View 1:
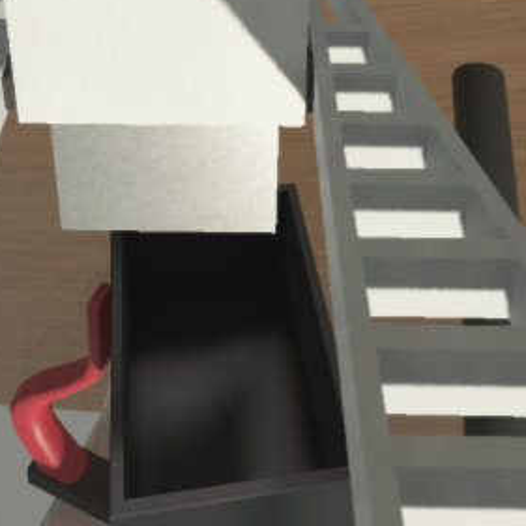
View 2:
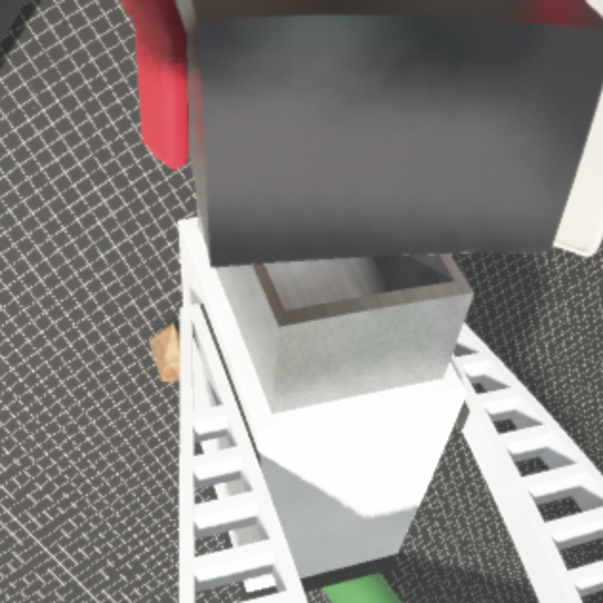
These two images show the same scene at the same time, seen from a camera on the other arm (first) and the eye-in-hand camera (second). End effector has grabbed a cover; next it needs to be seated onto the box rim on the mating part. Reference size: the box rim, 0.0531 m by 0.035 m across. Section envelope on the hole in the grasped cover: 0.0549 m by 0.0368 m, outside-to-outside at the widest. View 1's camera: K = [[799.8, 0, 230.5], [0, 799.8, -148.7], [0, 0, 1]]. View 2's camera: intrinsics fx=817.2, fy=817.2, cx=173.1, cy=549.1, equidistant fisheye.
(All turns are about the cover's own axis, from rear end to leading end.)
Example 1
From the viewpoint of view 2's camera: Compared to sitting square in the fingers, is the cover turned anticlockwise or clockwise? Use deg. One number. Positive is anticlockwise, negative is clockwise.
-30
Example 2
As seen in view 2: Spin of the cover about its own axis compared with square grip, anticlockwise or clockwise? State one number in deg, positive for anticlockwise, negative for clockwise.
-30
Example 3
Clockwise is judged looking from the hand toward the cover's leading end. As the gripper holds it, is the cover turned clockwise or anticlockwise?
clockwise
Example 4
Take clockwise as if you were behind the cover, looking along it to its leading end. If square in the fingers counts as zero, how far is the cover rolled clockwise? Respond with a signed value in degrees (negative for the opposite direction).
30
